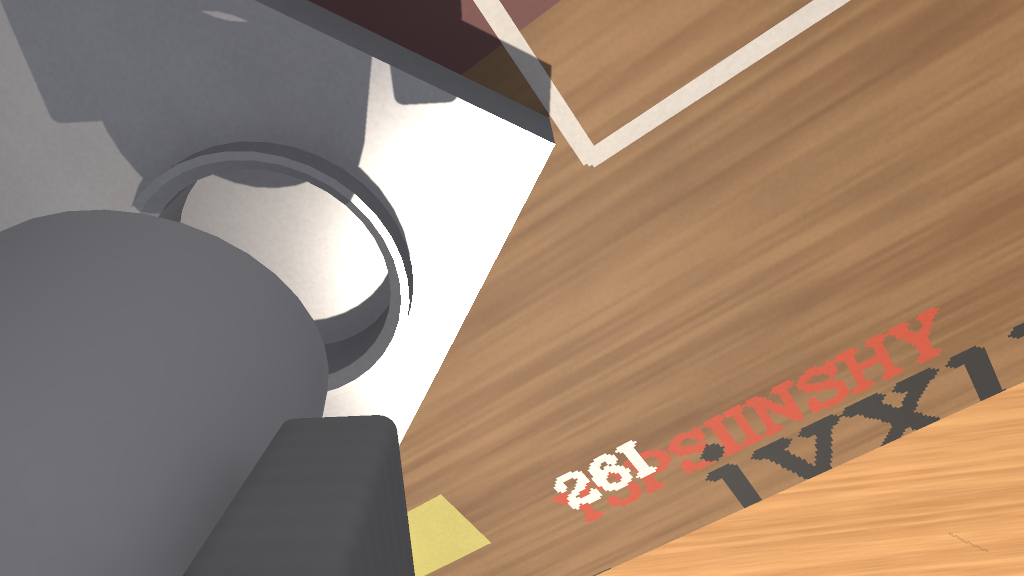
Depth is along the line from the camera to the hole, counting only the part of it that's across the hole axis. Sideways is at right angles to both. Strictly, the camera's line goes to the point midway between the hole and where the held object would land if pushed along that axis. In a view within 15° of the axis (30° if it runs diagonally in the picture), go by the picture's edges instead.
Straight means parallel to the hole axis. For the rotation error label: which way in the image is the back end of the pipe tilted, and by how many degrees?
Right, 8°

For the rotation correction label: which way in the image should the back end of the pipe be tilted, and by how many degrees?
Left, 8°

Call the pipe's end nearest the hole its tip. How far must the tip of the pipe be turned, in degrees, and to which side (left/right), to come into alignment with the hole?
8 degrees, right

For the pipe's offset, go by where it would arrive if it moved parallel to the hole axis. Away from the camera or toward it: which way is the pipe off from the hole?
toward

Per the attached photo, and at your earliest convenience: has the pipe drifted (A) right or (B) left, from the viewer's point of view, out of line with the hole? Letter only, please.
B

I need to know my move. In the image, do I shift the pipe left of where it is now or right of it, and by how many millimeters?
Right of it, 5.8 mm

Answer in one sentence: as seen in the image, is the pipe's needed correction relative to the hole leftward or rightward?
Its needed correction is rightward.
